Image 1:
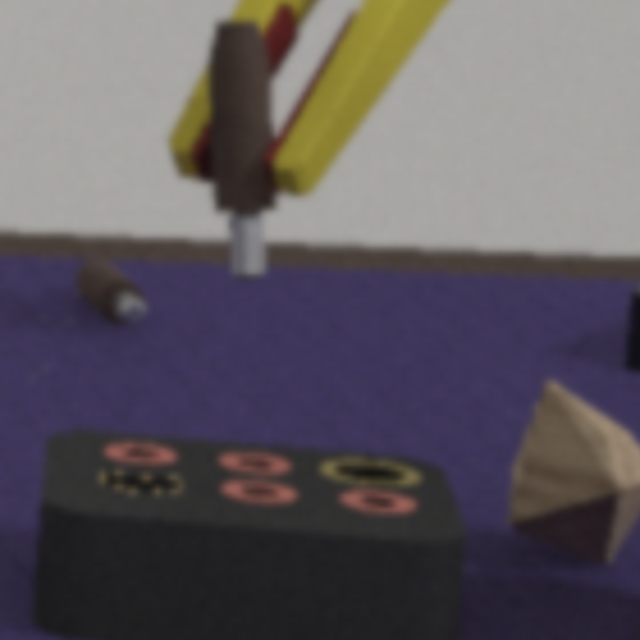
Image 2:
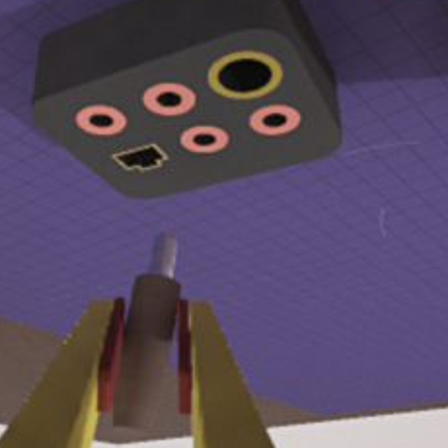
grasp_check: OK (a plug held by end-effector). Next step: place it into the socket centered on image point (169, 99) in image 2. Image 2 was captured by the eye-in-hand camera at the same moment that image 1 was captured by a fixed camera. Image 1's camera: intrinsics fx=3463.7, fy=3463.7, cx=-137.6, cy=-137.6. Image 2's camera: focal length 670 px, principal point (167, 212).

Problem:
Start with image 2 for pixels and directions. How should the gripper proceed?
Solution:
Tilt the plug's tail end 9° right, pivoting on its tip. Shift the plug 7.5 mm towards the camera. Then guide it straight in.
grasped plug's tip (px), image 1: (248, 277)
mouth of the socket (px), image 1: (255, 463)
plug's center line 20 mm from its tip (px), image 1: (243, 155)
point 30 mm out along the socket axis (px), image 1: (268, 284)
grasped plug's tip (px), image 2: (166, 238)
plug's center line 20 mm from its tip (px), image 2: (150, 323)
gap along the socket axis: 32.1 mm
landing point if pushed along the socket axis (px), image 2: (169, 118)
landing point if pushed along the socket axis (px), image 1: (234, 471)
